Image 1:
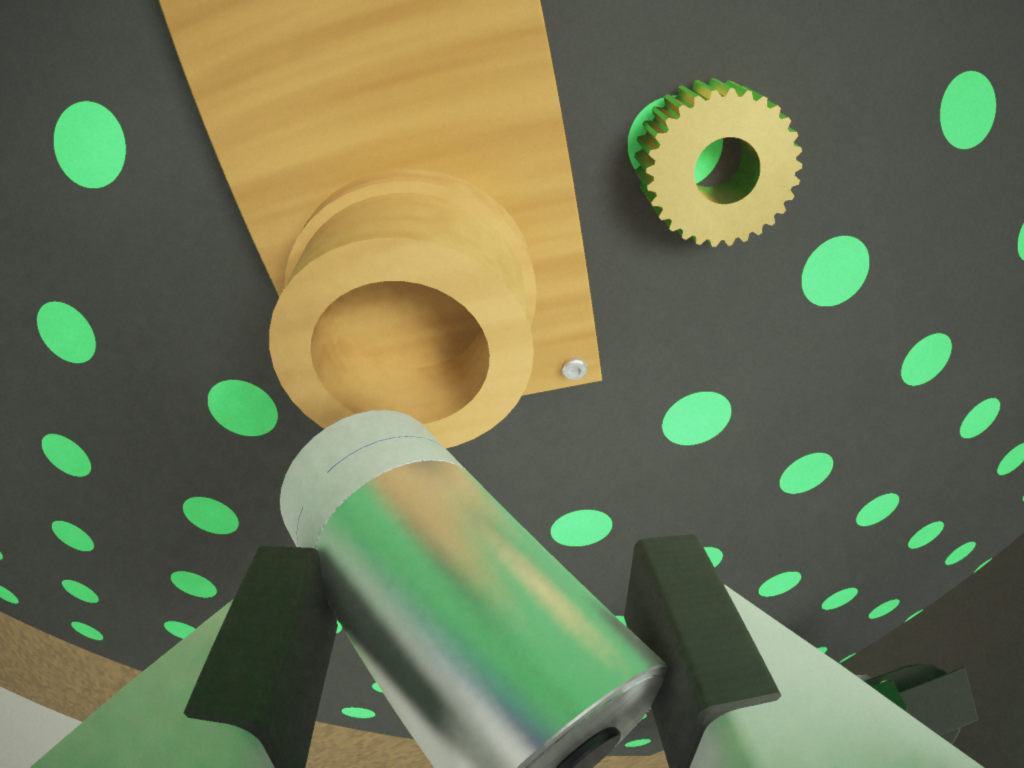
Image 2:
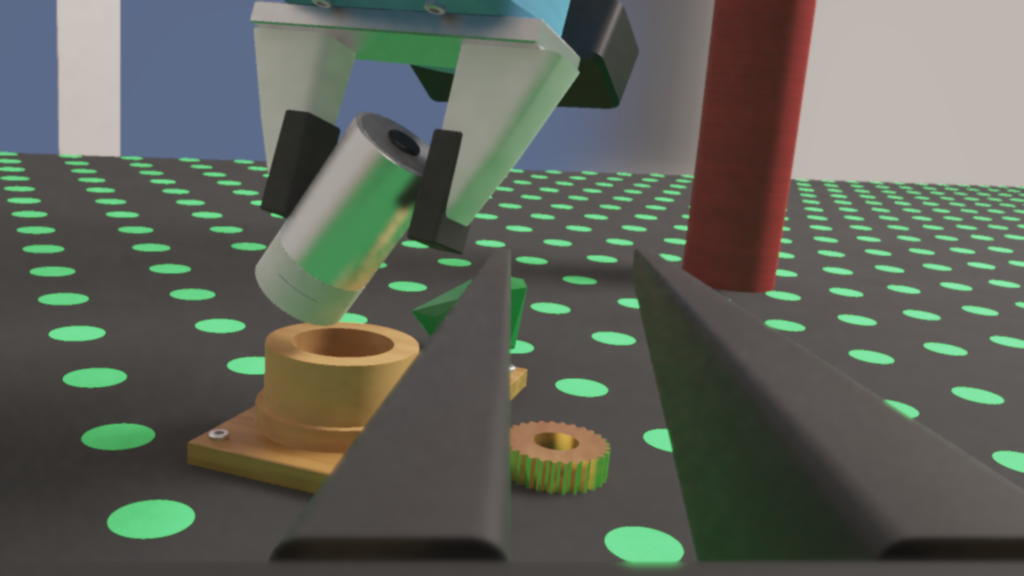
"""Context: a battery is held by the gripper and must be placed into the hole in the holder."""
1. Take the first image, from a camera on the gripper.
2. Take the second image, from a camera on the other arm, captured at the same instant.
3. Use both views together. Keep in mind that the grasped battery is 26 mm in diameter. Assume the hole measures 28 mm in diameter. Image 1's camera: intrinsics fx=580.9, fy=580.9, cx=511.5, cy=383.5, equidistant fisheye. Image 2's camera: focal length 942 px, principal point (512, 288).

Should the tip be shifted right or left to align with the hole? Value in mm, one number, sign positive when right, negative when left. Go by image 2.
+12.1
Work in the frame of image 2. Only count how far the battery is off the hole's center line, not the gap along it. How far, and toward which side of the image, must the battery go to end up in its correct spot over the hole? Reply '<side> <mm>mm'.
right 12.1mm
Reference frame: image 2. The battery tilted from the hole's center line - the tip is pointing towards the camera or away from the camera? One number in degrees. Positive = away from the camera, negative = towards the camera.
+19
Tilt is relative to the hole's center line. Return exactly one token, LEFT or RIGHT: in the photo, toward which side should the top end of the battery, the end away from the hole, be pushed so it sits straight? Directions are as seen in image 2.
LEFT
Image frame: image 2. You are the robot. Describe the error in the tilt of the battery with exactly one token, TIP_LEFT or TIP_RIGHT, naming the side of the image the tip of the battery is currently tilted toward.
TIP_LEFT
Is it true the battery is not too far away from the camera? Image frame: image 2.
Yes
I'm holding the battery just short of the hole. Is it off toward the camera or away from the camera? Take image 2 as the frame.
It's off toward the camera.
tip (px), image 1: (360, 484)
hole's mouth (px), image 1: (399, 359)
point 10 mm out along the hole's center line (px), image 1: (392, 403)
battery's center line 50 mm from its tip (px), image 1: (581, 753)
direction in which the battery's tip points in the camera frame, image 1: [-0.59, -0.46, 0.66]
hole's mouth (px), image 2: (343, 342)
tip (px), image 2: (299, 292)
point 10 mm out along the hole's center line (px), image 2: (345, 306)
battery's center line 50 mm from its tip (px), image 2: (402, 144)
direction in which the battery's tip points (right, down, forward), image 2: [-0.59, 0.72, 0.37]
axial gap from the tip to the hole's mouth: 14.8 mm
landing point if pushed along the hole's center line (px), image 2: (297, 346)
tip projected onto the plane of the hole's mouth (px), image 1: (372, 416)
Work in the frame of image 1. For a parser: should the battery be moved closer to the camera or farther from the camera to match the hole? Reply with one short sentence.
It should be moved closer to the camera.
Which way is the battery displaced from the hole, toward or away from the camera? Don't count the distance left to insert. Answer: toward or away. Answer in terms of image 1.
away
